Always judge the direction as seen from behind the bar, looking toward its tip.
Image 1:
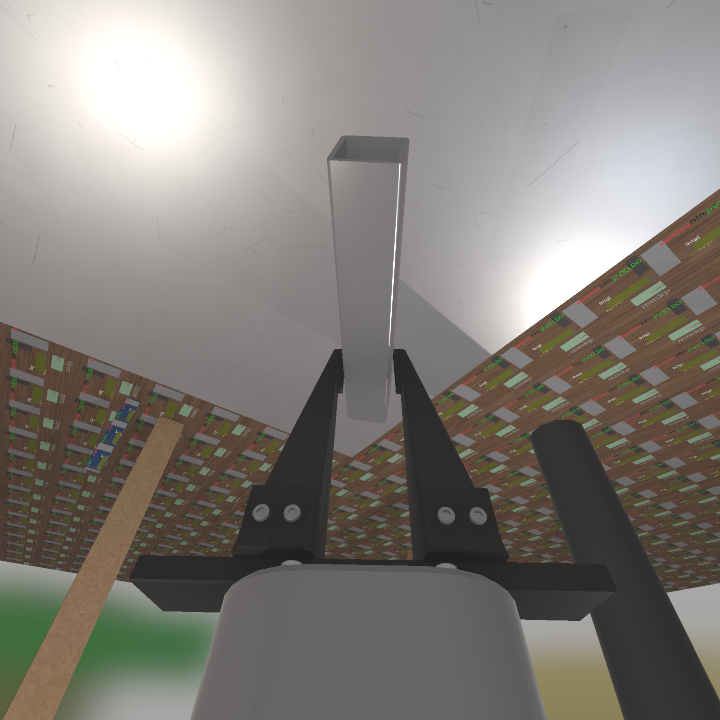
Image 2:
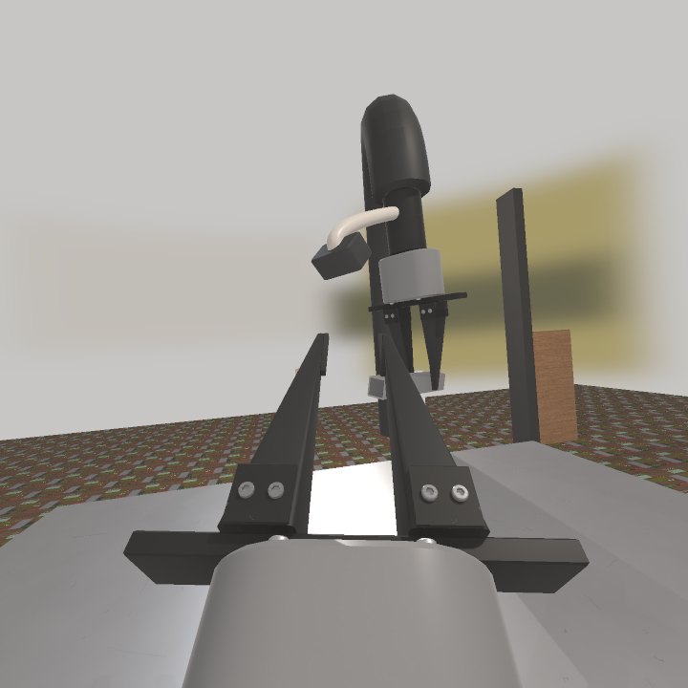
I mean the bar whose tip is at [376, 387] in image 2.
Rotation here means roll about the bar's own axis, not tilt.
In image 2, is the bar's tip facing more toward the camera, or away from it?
Toward
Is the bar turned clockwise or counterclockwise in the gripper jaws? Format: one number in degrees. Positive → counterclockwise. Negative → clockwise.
9
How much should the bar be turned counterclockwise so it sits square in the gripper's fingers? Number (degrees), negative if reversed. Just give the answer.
-9
